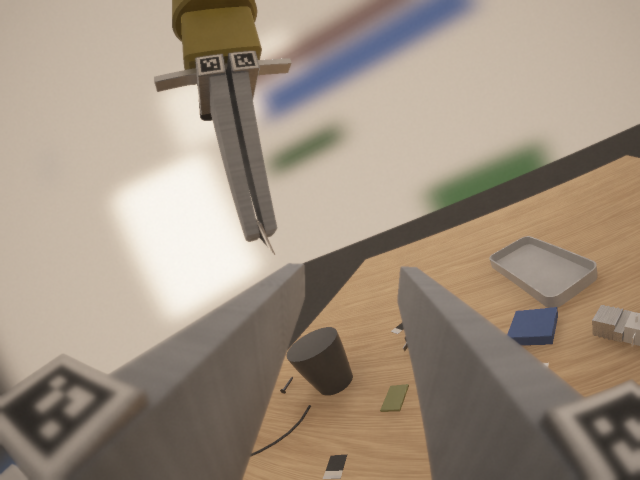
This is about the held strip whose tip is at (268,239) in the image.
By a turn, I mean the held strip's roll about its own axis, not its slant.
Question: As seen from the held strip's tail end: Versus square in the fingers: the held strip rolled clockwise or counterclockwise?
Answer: Clockwise
